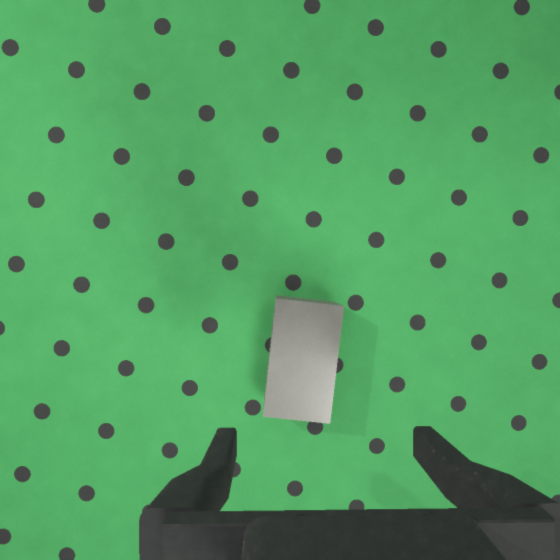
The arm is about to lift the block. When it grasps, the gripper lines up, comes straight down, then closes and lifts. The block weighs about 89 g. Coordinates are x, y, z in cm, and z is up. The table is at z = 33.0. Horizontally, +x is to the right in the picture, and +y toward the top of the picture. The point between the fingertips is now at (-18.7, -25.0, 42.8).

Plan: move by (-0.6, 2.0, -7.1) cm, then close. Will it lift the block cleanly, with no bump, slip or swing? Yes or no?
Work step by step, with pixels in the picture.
Open fingertips: (237, 359) and (360, 358)
Their height above the table: 2.7 cm
Way in: clear.
The fingers overlap it by 0.5 cm from their tips.
Width at the pads: 4.2 cm
Once gripped, the pads press on it about 5° from head-on.
Weight: about 89 g
Center of mass: (301, 355), 0.0 cm horizontally from the middle of where it's gripped
The pads can hold that.
Answer: Yes
